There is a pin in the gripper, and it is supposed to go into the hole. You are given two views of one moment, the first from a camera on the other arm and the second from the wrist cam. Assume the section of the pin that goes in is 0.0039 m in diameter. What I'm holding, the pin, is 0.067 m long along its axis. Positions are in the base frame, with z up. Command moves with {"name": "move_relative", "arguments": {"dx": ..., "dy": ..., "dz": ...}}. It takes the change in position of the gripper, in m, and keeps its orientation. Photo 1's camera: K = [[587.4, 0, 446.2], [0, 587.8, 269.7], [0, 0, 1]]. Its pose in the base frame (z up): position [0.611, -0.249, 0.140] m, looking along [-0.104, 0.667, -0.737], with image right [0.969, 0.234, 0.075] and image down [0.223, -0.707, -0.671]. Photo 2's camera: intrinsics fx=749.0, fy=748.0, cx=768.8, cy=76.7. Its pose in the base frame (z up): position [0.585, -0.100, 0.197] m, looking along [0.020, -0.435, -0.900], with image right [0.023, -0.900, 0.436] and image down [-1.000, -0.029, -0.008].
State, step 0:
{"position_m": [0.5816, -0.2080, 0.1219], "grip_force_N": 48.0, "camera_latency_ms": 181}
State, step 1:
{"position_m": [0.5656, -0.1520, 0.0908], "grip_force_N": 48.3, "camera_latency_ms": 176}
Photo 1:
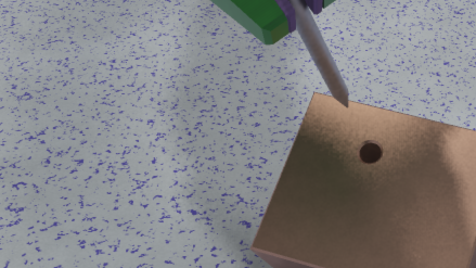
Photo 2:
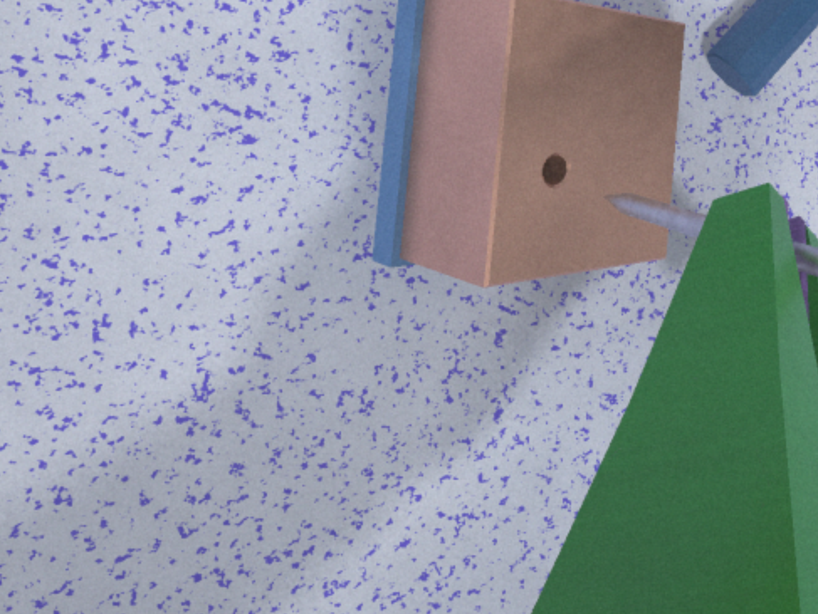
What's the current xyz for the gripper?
[0.5656, -0.1520, 0.0908]
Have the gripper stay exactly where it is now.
{"name": "move_relative", "arguments": {"dx": 0.0000, "dy": 0.0000, "dz": 0.0000}}
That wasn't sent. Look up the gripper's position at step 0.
[0.5816, -0.2080, 0.1219]
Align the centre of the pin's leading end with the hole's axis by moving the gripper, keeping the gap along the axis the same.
{"name": "move_relative", "arguments": {"dx": 0.0028, "dy": -0.0021, "dz": -0.0010}}
